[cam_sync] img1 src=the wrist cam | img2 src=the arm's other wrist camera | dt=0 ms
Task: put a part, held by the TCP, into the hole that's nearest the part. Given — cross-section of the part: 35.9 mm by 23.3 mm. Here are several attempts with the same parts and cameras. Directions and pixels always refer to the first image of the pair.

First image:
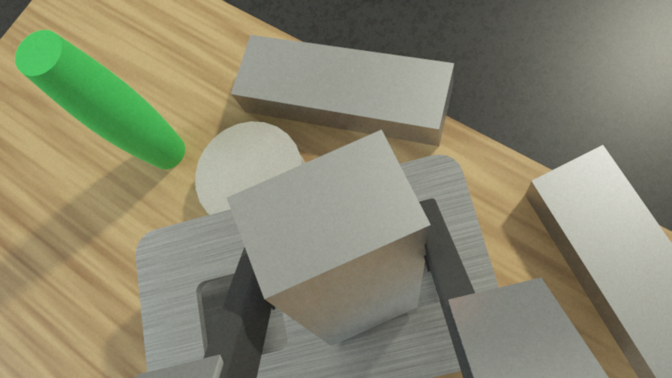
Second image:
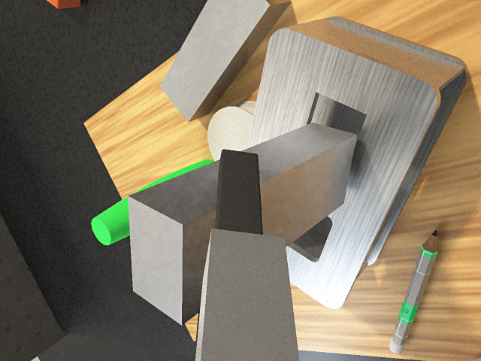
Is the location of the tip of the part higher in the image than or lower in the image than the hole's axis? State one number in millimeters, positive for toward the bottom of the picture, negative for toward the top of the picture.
7.8

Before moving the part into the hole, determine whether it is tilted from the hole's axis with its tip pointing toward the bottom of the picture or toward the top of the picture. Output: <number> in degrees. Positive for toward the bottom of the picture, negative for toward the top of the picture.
3

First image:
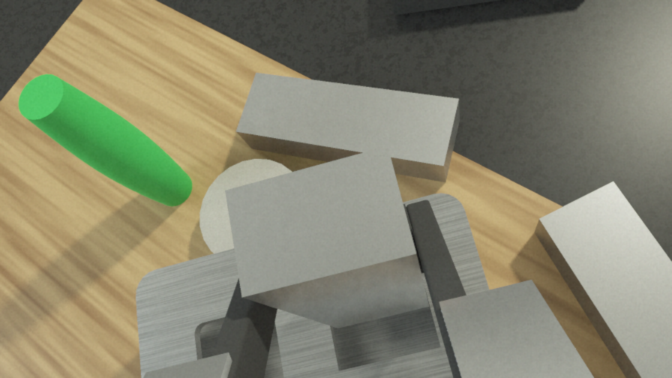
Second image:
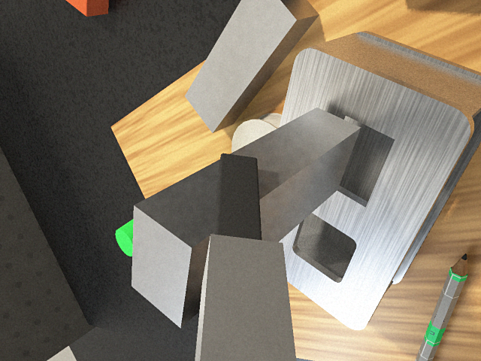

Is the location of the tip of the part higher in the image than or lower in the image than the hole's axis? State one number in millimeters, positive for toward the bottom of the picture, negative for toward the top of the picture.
-13.1

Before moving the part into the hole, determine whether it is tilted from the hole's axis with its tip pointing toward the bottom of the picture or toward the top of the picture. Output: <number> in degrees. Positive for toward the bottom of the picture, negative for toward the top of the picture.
-3
